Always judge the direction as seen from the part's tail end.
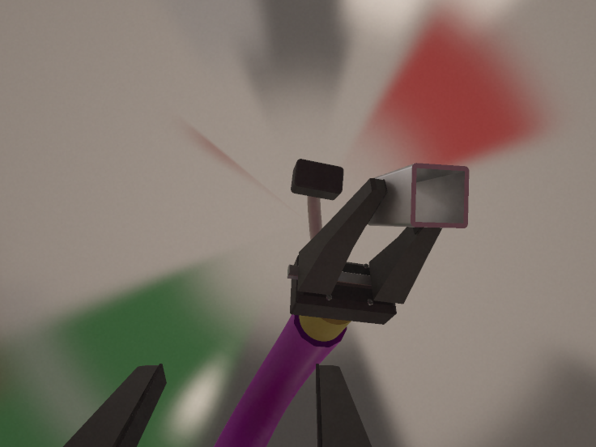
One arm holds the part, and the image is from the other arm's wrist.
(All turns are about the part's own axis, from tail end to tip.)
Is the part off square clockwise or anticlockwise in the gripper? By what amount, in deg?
clockwise, 8°

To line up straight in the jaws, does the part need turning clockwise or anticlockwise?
anticlockwise
